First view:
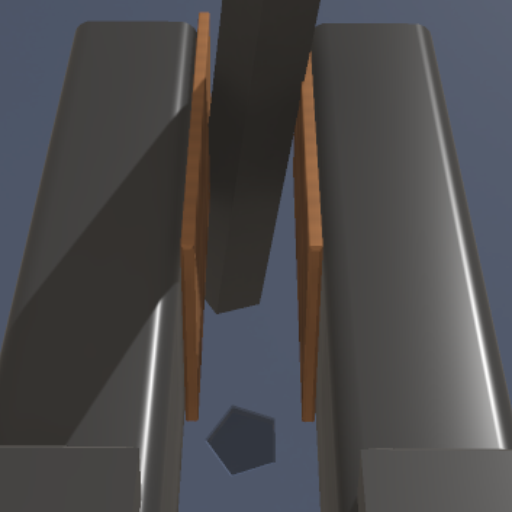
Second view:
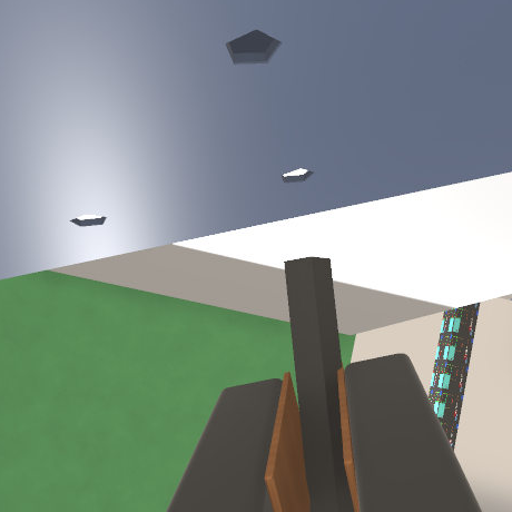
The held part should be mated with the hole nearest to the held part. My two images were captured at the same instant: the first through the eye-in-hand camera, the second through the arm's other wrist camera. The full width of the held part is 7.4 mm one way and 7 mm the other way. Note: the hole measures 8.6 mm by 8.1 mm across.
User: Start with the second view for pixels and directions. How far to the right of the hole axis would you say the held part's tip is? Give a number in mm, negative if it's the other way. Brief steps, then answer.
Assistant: Leading end at (305, 261), hole at (253, 49)
Gap along the axis ≈ 34.7 mm
Pushed straight in, it lands at (266, 59)
Its miss has a component of 10.9 px to the right
Scale that way ≈ 6.17 px/mm
Offset = 10.9 / 6.17 = 1.8 mm
Final answer: +1.8

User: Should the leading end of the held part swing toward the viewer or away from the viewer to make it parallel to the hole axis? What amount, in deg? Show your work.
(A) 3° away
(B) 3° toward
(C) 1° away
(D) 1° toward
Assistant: If it were straight, the held part would be seen about 77° from end-on
It's seen about 80° from end-on
Its back end leans 80 - 77 = 3° away from the viewer, so its leading end points toward the viewer
Final answer: A

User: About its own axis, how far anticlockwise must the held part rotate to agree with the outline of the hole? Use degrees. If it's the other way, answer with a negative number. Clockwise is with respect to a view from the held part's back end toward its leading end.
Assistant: 0

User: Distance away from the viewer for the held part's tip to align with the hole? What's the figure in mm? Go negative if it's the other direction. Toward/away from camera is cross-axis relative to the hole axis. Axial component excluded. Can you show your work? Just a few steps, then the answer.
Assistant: The second view: leading end at (305, 261), hole at (253, 49)
The first view: leading end at (228, 282), hole at (243, 440)
Let g be the gap along the axis, d the offset away from the second view's camera, and s the offset to the right in the second view
s ≈ 1.8 mm
In the second view it looks 30.7 mm out along the axis: 0.83 g + 0.56 d - 0.01 s = 30.7
In the first view it looks 15.5 mm out along the axis: 0.35 g + 0.93 d + 0.08 s = 15.5
Solving: g = 34.7 mm, d = 3.5 mm
Final answer: -3.5

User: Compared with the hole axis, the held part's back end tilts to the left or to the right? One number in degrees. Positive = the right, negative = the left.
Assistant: -5

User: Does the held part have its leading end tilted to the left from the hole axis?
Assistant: no
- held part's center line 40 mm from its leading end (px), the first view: (269, 23)
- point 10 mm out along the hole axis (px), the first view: (243, 408)
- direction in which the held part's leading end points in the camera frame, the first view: [-0.10, 0.60, 0.79]
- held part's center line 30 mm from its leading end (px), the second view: (326, 454)
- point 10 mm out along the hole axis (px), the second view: (264, 107)
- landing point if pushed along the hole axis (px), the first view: (231, 412)
